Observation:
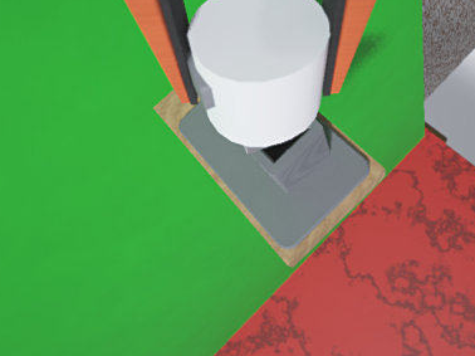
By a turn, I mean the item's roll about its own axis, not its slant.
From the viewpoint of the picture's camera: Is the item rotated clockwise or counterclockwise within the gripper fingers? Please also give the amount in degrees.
22 degrees counterclockwise
